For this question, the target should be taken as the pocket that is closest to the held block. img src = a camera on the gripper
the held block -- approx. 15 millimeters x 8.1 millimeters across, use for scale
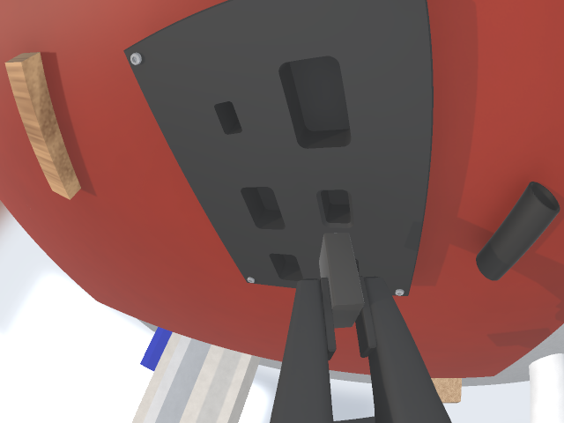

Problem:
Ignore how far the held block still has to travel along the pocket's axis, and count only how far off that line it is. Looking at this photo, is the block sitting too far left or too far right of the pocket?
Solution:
It's sitting too far right.
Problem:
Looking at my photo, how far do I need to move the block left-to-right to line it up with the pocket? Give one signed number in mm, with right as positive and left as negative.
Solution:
-1.7 mm
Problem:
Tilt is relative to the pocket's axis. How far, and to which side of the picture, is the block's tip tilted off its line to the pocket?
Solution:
16° to the left
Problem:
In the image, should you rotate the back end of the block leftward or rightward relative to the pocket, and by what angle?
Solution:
Leftward, 16°
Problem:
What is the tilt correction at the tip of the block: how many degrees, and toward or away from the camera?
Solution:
3° toward the camera
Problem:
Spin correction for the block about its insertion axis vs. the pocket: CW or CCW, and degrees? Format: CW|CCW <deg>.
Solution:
CCW 15
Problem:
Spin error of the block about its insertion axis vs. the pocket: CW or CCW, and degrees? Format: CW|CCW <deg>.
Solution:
CW 15
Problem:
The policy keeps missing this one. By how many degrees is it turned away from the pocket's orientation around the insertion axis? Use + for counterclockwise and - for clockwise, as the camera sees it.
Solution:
-15°
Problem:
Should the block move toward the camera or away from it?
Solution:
away
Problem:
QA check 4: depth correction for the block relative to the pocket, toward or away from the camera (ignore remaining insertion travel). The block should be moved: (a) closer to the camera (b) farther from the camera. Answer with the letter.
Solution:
b
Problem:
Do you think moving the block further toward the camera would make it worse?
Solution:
Yes
